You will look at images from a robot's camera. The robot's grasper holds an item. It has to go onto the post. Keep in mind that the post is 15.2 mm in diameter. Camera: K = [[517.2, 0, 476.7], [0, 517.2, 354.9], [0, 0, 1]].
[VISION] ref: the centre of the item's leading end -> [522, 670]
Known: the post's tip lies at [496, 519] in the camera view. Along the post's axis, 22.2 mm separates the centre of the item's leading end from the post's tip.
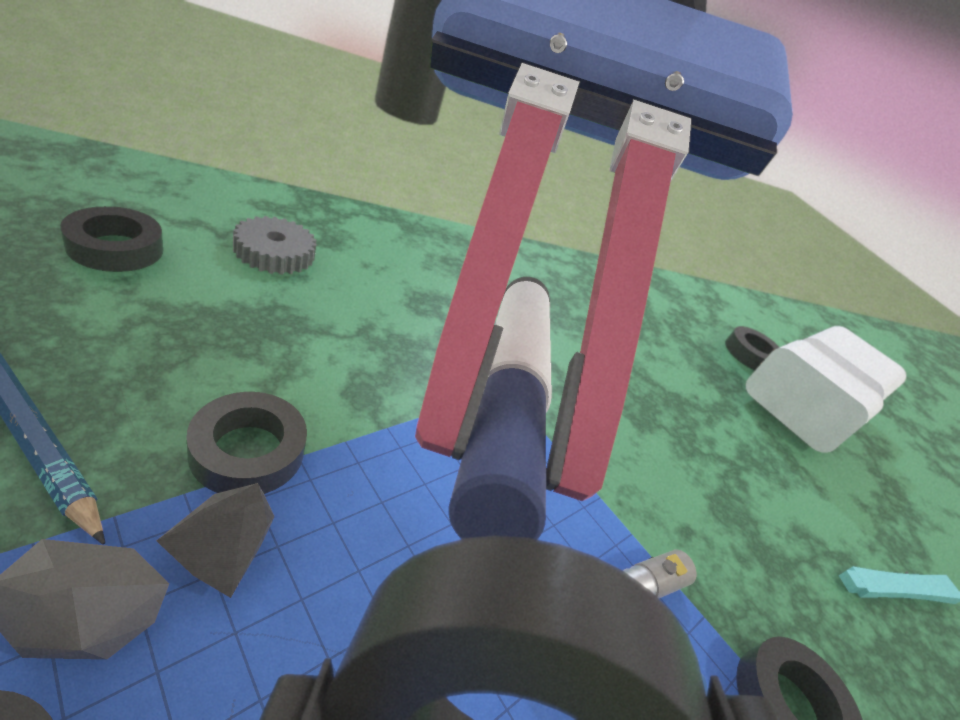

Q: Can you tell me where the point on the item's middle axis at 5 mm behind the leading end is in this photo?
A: [517, 714]

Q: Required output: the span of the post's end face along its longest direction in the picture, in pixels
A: 86 px

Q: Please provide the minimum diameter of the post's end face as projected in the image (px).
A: 70 px

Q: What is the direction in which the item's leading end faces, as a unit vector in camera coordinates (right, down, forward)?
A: [0.19, -0.36, 0.92]

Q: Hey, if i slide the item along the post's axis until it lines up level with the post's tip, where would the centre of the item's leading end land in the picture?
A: [528, 537]

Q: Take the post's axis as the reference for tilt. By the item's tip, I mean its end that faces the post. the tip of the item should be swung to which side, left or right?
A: left

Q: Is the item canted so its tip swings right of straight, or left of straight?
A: Right

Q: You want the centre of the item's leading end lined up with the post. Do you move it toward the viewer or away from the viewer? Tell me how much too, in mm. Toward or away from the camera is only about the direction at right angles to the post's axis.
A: toward, 2.6 mm

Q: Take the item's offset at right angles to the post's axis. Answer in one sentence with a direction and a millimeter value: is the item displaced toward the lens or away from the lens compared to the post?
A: It is displaced 2.6 mm away from the lens.

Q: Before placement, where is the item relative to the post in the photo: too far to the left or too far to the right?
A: It's too far to the right.

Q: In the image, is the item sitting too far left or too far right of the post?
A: Right
